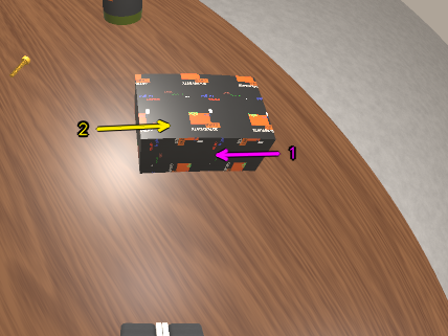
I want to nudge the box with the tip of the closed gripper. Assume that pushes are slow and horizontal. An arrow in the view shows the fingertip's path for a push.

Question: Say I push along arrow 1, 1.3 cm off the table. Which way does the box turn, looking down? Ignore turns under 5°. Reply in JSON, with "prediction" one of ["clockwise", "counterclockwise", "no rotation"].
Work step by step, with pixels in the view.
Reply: The push goes from (278, 153) to (218, 155).
In the view, it goes mostly left.
The center of mass is at (198, 122). Projected to the push's height, it's at (196, 131).
The push's line passes below the center of mass.
Pushing left, below the center of mass, turns it clockwise.
Answer: {"prediction": "clockwise"}
